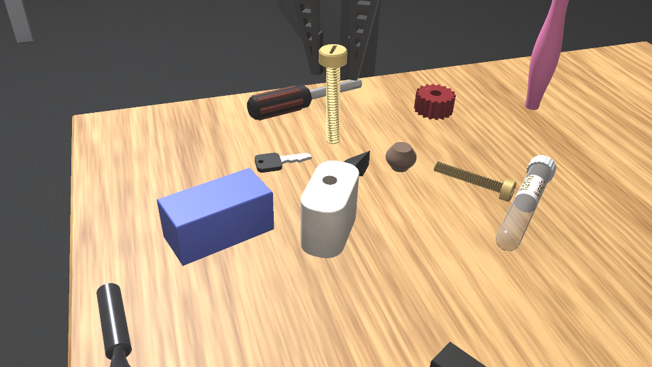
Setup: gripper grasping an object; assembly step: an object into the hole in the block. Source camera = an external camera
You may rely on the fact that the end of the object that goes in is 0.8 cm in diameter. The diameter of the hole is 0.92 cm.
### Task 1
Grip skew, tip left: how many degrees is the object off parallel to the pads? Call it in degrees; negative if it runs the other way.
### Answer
0.0
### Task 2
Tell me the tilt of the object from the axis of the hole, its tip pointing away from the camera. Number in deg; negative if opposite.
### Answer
-0.7
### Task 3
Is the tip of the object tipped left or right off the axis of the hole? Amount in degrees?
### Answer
2.0° right
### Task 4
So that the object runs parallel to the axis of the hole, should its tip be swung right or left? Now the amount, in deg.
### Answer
2.0° left
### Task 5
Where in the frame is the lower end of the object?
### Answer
(333, 140)
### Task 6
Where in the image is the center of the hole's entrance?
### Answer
(329, 180)
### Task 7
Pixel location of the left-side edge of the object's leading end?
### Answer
(326, 140)
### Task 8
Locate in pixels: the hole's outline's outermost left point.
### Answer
(322, 179)
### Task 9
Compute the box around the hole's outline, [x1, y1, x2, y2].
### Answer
[322, 175, 337, 184]
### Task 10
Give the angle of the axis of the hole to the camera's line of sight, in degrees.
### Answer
53.1
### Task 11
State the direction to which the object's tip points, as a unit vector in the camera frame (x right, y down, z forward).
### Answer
[0.01, 0.80, 0.60]
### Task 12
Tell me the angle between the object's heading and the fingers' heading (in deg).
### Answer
0.0
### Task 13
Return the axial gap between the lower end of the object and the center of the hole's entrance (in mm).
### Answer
28.6
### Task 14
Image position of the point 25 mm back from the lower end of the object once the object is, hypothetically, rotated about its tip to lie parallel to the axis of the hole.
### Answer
(334, 103)
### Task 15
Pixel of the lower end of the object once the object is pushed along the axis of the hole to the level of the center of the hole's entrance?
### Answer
(331, 180)
